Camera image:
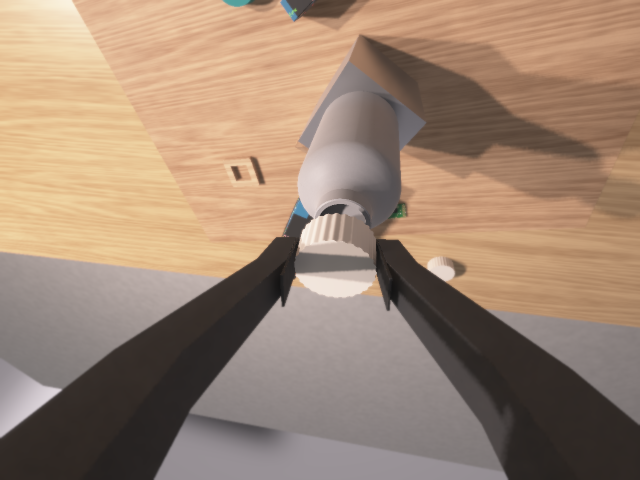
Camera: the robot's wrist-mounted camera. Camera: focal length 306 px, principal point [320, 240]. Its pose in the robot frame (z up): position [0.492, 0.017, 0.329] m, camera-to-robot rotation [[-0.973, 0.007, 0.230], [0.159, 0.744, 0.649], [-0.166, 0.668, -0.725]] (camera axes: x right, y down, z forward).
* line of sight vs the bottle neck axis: 40°
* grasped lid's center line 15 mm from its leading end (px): [335, 267]
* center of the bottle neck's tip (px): [342, 223]
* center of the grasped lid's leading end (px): [338, 243]
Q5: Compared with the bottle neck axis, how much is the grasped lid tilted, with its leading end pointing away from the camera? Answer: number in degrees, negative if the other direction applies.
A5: 1
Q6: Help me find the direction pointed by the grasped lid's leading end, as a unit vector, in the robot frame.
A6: [0.04, 0.02, -1.00]
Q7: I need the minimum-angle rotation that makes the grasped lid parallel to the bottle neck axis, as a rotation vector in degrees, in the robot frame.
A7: [-1, 2, 0]
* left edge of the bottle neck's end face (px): [314, 218]
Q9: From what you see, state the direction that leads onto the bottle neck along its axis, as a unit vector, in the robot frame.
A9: [0.00, 0.00, -1.00]
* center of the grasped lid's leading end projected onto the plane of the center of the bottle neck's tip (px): [341, 223]
